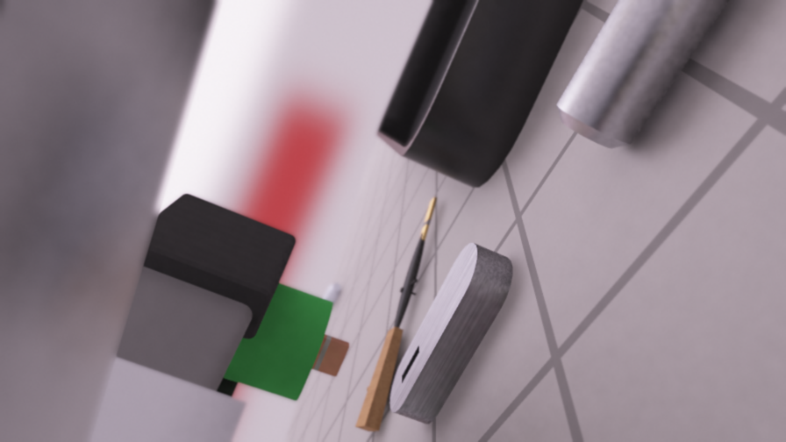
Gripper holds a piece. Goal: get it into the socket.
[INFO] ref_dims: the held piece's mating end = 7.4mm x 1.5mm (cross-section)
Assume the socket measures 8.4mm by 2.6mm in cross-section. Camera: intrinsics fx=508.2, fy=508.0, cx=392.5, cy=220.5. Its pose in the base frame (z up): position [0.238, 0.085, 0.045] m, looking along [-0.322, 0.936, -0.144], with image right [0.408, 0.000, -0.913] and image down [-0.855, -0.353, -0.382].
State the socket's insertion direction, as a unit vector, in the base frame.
[0.00, 0.00, -1.00]

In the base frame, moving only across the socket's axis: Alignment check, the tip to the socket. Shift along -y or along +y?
+y

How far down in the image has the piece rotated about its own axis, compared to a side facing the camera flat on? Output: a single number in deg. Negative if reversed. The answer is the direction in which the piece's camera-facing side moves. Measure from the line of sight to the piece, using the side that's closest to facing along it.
31

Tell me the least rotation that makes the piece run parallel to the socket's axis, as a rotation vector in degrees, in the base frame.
[0, 1, 0]

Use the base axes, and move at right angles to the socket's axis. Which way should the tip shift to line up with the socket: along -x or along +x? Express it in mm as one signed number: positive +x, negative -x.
3.5

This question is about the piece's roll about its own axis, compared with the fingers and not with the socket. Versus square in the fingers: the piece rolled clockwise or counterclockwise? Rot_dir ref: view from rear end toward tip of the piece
counterclockwise

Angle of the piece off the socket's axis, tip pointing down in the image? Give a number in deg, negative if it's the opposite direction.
-1

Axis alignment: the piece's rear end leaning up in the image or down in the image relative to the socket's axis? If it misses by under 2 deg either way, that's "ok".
ok
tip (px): (343, 360)
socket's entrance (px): (410, 364)
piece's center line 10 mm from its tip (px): (295, 343)
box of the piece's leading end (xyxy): [336, 342, 350, 377]
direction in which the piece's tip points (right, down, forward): [0.92, 0.36, 0.14]
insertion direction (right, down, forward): [0.91, 0.38, 0.14]

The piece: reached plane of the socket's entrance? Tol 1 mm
no
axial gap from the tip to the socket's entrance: 13.2 mm
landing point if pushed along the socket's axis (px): (403, 382)
